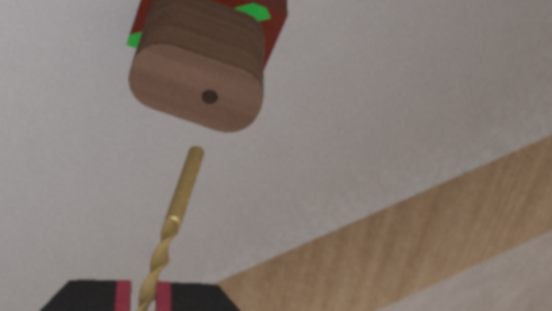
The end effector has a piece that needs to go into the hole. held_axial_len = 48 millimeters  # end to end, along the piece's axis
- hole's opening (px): (209, 96)
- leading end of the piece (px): (196, 151)
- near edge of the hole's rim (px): (210, 89)
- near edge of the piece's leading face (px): (197, 145)
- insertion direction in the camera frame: [0.13, -0.57, 0.81]
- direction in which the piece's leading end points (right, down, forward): [0.25, -0.64, 0.73]
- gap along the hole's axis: 15.4 mm
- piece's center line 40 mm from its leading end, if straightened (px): (178, 281)
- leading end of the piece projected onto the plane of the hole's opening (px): (202, 114)
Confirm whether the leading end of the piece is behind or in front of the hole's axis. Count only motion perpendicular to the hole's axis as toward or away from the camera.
behind
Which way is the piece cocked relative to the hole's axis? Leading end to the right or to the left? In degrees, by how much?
right, 7°
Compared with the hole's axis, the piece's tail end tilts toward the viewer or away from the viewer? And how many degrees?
away, 7°
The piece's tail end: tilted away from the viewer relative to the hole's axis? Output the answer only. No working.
yes
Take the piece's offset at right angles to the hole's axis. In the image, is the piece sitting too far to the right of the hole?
No
